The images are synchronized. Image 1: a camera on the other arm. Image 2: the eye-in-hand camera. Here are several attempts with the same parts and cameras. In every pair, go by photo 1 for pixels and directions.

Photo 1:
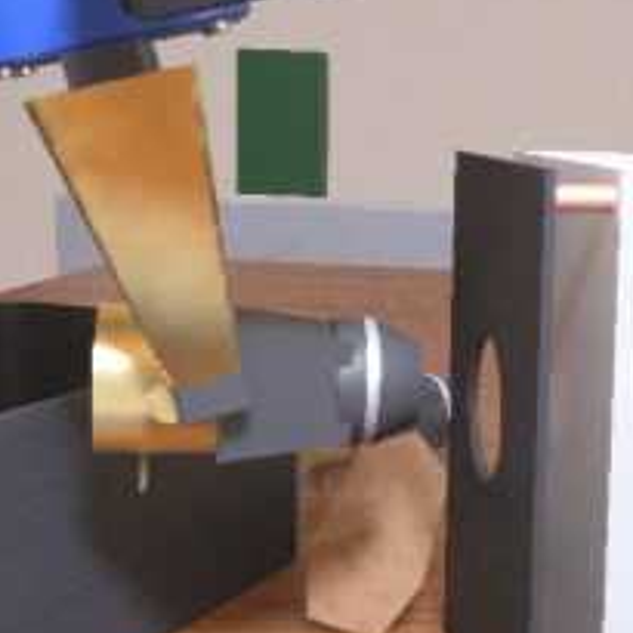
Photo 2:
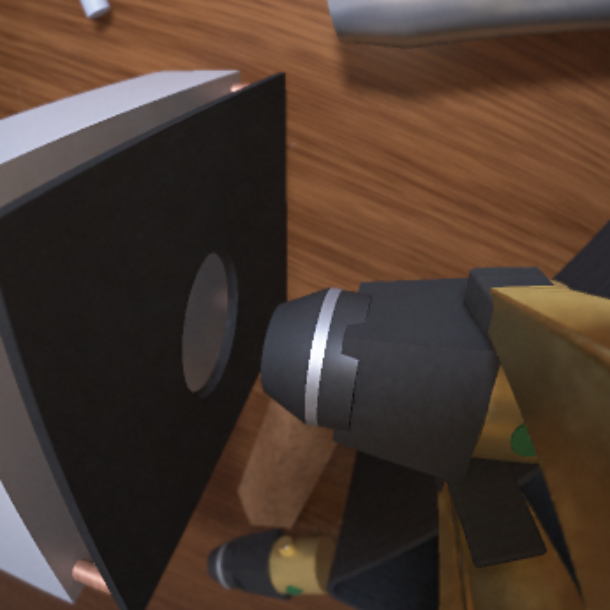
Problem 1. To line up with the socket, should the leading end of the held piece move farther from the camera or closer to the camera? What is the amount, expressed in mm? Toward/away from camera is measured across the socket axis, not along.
1.6 mm farther
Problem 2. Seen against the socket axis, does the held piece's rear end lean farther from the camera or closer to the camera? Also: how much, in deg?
0.2° farther
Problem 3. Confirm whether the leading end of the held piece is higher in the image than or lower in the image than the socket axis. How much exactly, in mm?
5.5 mm higher
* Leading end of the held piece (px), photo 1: (414, 382)
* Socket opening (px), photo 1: (483, 406)
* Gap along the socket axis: 15.1 mm

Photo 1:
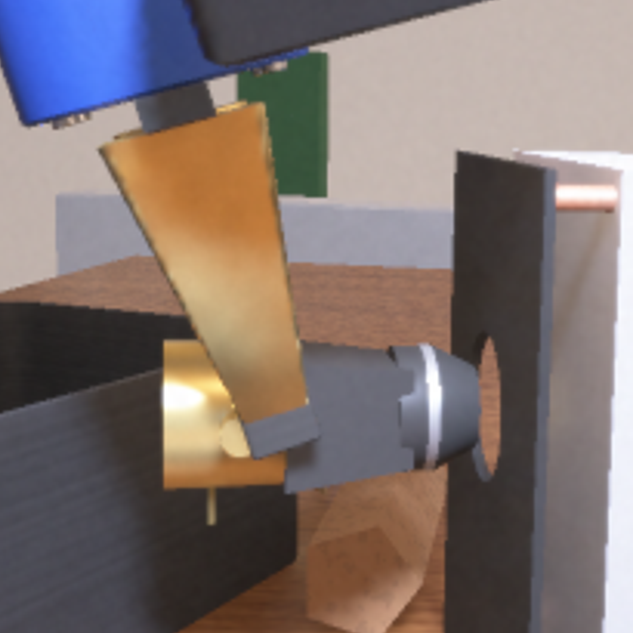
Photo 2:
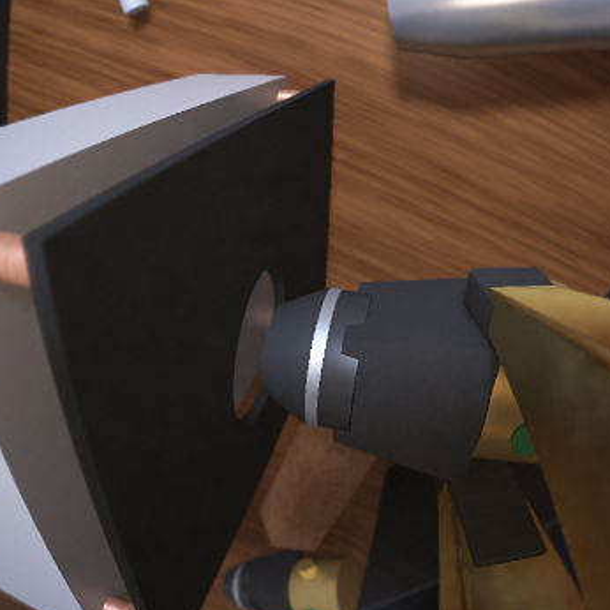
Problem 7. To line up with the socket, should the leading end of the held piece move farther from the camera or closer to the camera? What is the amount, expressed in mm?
0.0 mm
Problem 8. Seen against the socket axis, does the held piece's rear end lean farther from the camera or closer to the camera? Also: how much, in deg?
0.0°
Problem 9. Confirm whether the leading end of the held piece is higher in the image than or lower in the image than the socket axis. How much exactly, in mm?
0.0 mm
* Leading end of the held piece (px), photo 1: (472, 406)
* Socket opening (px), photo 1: (483, 406)
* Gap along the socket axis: 2.6 mm

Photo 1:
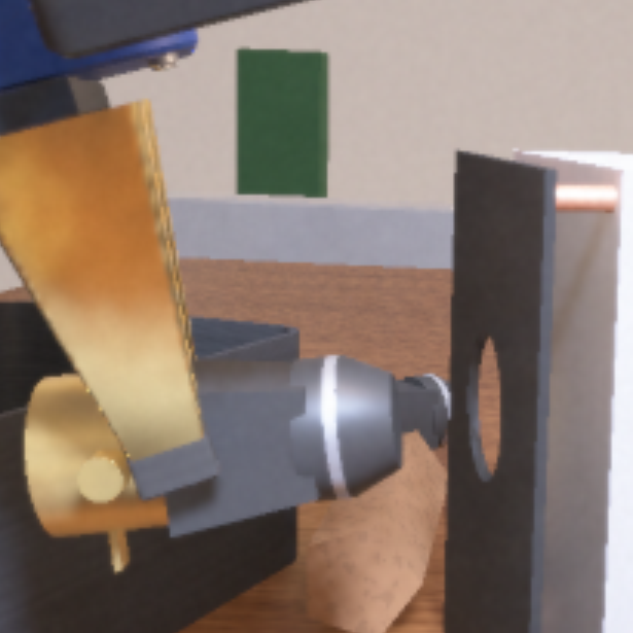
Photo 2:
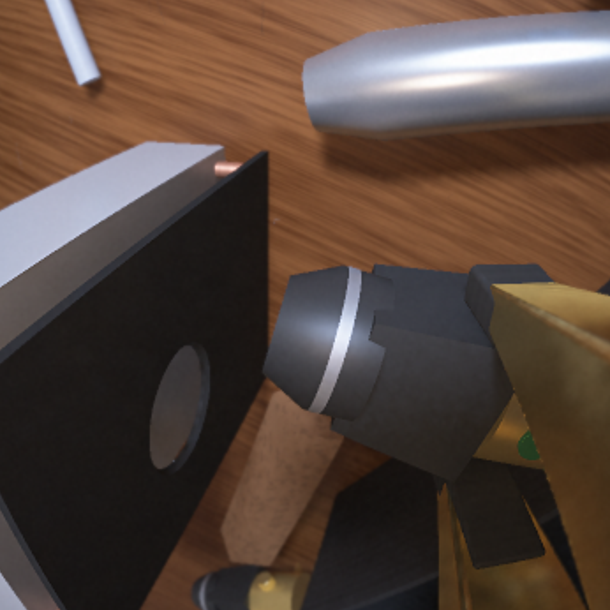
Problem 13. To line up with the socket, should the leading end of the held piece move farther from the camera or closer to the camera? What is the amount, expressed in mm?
32.1 mm farther
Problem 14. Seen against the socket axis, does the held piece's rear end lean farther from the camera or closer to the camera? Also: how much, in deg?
14.5° farther
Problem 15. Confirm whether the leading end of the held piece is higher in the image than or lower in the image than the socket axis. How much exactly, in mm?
2.4 mm lower
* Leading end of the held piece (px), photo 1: (396, 420)
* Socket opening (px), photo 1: (483, 406)
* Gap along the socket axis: 23.8 mm

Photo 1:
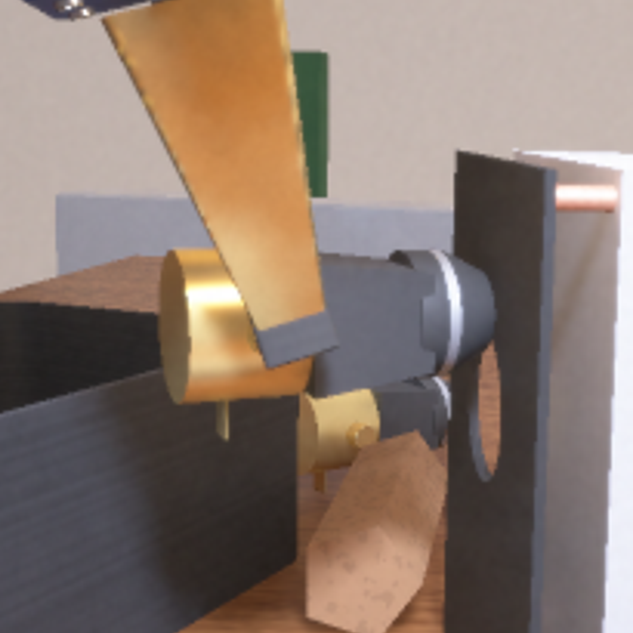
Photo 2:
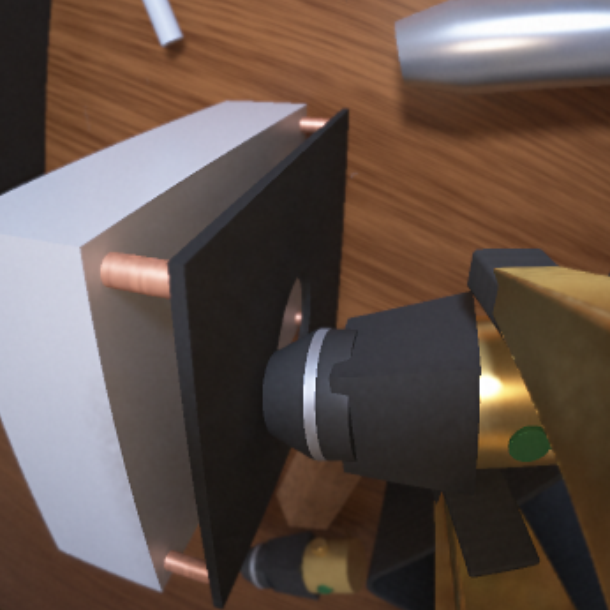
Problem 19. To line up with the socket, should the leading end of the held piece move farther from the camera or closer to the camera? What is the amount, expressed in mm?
4.0 mm farther
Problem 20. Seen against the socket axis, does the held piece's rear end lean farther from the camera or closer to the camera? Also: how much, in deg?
11.2° closer
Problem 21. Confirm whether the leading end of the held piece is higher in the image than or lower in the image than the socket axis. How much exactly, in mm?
20.5 mm higher
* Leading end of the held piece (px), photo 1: (477, 311)
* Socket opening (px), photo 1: (483, 406)
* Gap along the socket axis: 2.0 mm

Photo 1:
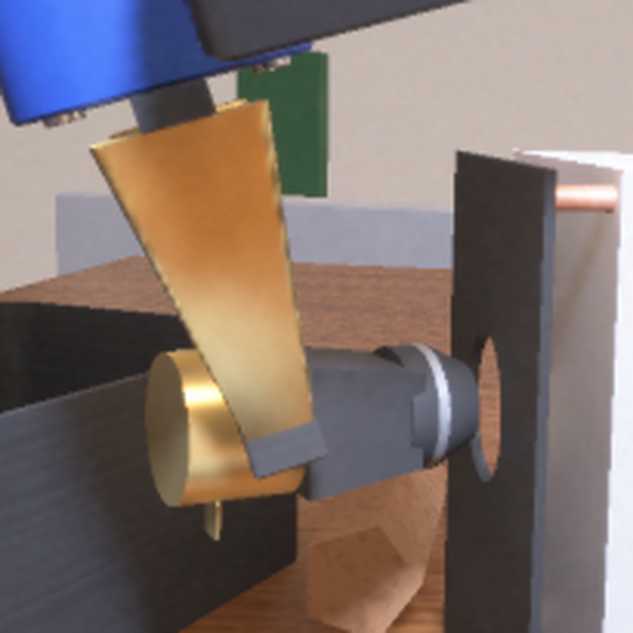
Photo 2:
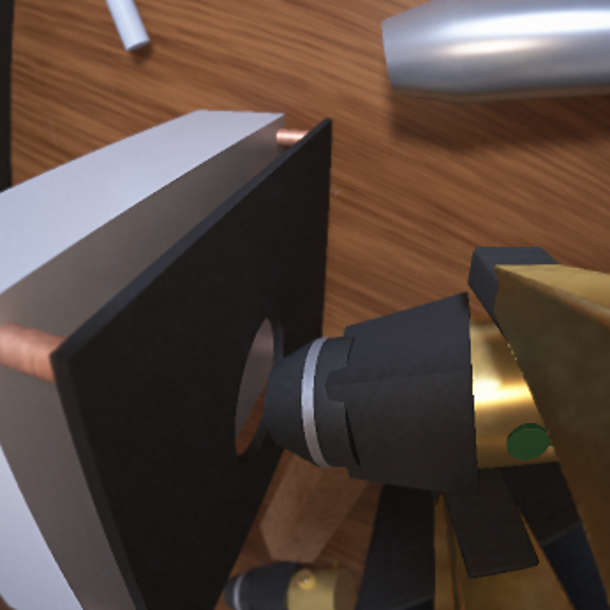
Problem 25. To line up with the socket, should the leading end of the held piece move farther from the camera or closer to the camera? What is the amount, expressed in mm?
2.9 mm closer
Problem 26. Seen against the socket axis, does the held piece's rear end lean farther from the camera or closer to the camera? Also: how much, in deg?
16.0° closer
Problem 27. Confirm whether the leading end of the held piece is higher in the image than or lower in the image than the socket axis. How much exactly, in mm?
0.8 mm higher
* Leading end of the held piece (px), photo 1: (460, 403)
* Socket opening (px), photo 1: (483, 406)
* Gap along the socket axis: 4.5 mm
